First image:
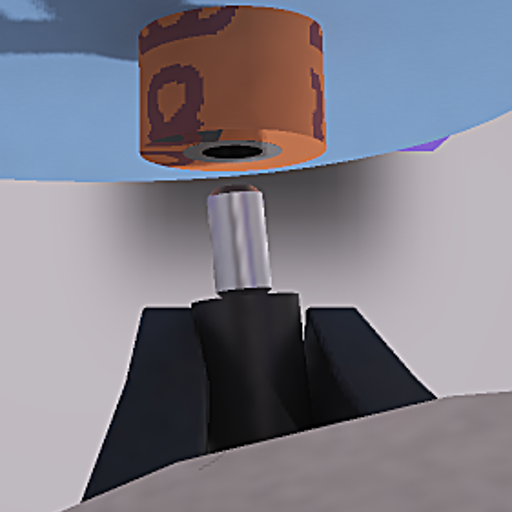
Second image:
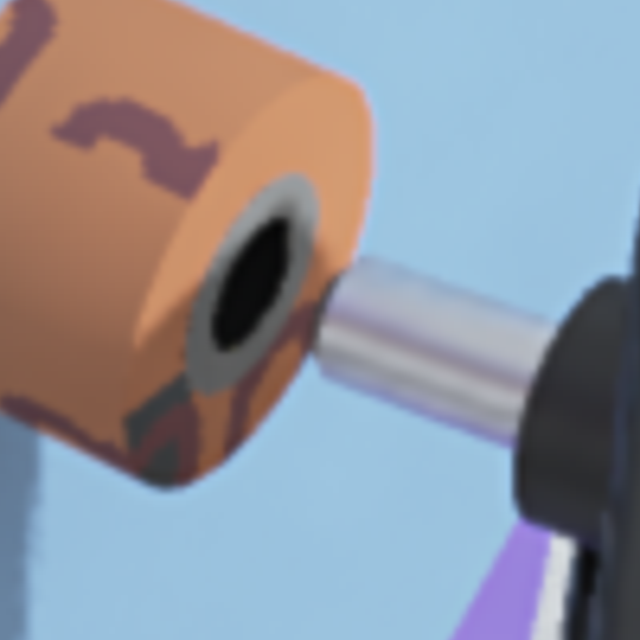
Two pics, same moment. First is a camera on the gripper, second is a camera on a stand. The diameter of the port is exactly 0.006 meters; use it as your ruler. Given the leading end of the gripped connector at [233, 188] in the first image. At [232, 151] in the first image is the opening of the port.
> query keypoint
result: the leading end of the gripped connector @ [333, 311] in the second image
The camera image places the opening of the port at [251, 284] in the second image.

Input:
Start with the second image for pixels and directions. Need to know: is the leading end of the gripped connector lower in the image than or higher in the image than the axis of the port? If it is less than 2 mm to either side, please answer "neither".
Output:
neither
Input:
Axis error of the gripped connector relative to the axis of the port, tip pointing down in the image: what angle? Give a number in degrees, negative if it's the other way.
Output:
5
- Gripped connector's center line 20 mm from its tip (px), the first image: [254, 392]
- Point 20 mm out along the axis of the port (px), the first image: [237, 354]
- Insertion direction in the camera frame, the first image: [0.00, -0.98, 0.21]
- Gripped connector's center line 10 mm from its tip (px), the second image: [553, 392]
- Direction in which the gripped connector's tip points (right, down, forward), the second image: [-0.83, -0.31, 0.46]
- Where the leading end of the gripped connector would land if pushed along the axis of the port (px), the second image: [259, 276]
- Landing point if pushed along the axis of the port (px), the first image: [232, 153]
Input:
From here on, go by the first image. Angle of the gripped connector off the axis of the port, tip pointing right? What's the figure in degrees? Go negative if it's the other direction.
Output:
-4
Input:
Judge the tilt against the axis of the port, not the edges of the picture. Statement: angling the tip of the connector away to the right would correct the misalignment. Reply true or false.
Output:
true
